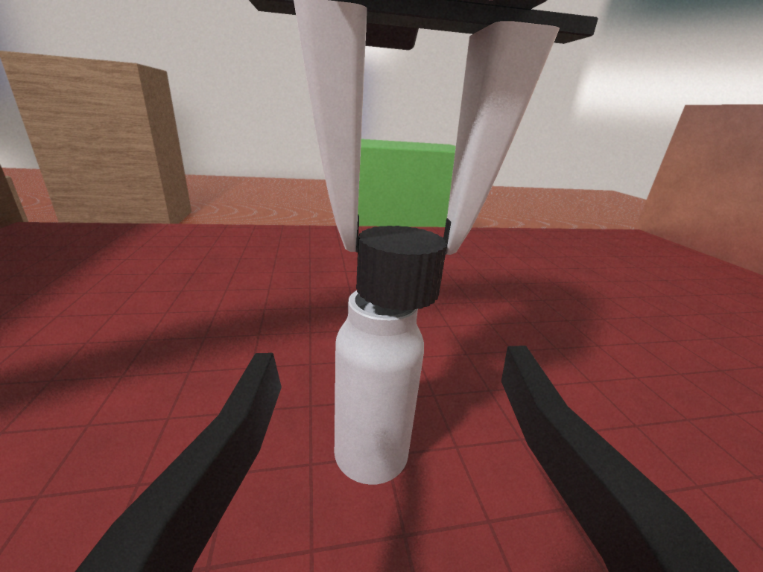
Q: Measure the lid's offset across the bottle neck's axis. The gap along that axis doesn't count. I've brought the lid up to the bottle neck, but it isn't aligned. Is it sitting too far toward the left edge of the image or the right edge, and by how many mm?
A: The right edge, 6.9 mm
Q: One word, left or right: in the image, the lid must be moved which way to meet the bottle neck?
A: left
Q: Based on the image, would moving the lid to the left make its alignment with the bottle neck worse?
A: No
